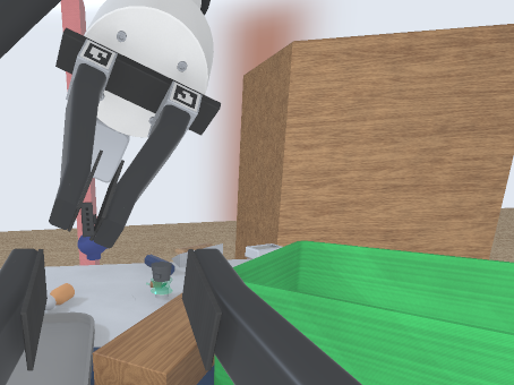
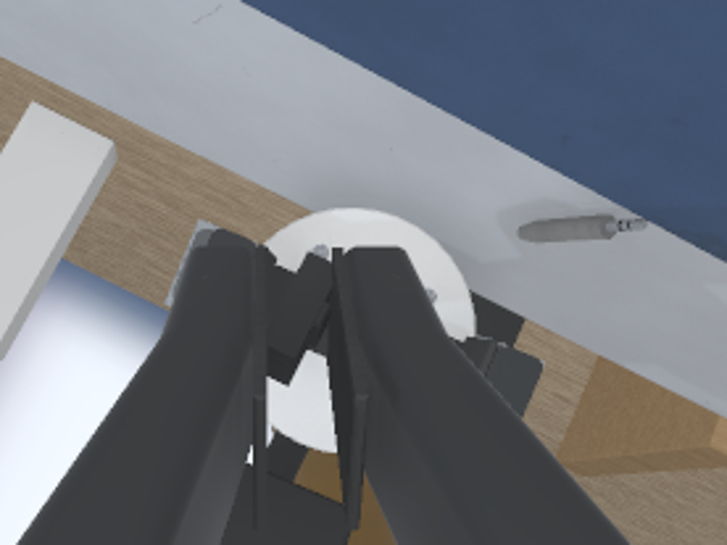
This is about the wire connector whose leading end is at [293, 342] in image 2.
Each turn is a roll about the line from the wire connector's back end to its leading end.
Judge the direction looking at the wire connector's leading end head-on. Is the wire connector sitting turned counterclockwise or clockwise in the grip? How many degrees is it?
26 degrees counterclockwise
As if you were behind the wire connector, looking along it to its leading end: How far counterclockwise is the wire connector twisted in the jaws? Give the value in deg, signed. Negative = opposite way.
-26
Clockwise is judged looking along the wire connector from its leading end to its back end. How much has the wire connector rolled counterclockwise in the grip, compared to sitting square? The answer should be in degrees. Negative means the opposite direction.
26
